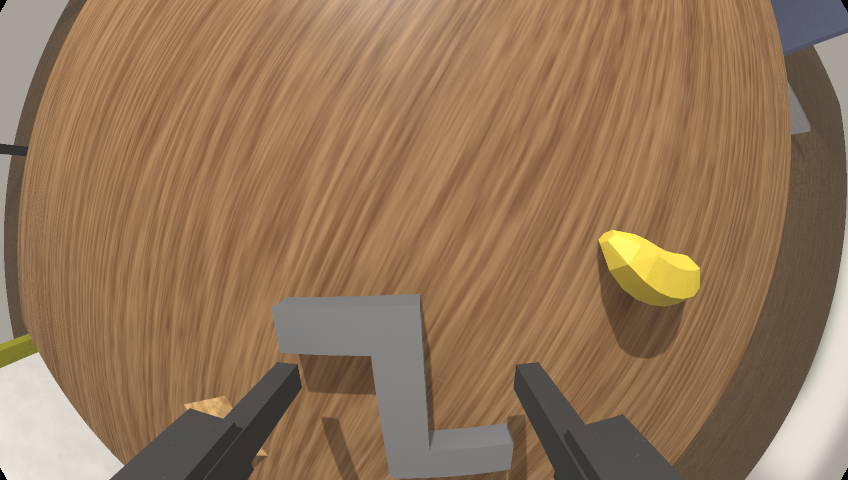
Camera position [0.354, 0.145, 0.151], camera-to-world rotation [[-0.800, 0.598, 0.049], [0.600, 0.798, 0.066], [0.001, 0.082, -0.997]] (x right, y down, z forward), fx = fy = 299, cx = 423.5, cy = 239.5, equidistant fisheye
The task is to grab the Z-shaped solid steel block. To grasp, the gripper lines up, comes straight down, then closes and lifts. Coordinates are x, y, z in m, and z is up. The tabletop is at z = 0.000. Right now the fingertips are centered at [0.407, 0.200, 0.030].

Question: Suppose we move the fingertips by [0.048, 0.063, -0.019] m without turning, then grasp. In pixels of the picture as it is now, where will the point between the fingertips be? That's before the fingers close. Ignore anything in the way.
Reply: [408, 464]

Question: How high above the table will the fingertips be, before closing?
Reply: 0.011 m

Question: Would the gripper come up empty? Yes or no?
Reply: Yes

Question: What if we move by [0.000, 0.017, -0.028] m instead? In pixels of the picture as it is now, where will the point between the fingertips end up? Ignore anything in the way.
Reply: [426, 377]

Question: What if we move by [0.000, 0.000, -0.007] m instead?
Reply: [405, 375]

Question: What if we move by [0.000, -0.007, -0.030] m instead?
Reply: [399, 344]

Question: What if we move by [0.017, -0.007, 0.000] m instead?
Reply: [367, 388]
